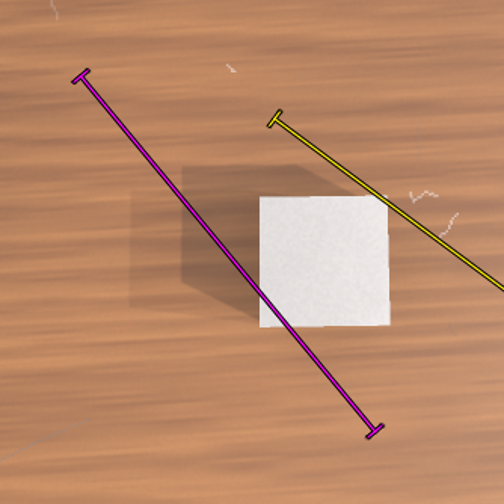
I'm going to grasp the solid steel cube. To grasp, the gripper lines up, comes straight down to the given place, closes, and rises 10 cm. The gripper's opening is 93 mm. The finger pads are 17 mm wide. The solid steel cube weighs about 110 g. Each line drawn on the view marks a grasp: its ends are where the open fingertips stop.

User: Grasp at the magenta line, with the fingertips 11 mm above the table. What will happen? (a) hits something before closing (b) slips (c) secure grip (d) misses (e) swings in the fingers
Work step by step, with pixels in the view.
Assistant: Open fingertips: (80, 76) and (374, 431)
Way in: clear.
The fingers overlap it by 13 mm from their tips.
They meet a corner or a slope.
That's too steep for friction to hold.
Answer: b
